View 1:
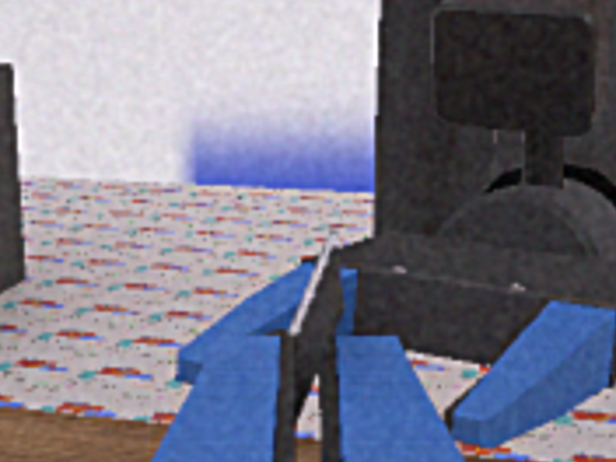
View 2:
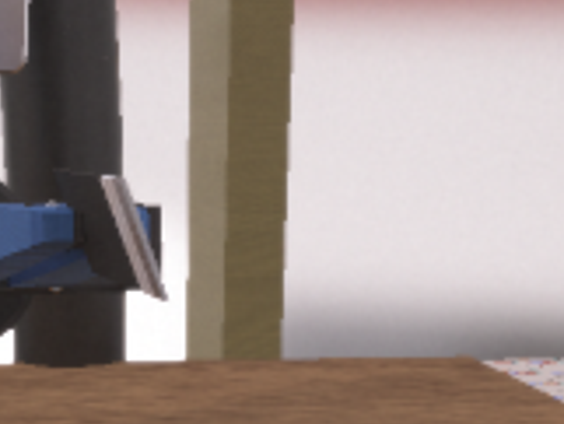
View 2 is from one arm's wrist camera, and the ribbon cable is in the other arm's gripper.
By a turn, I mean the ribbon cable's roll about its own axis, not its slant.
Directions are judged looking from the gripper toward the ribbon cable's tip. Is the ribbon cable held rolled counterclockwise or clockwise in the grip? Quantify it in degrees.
clockwise, 21°
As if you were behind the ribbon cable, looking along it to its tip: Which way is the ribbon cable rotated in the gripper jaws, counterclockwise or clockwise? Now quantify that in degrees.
clockwise, 21°
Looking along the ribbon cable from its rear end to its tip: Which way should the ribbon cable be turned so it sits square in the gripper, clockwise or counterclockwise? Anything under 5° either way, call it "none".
counterclockwise
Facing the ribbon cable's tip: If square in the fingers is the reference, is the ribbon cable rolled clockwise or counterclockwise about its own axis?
counterclockwise
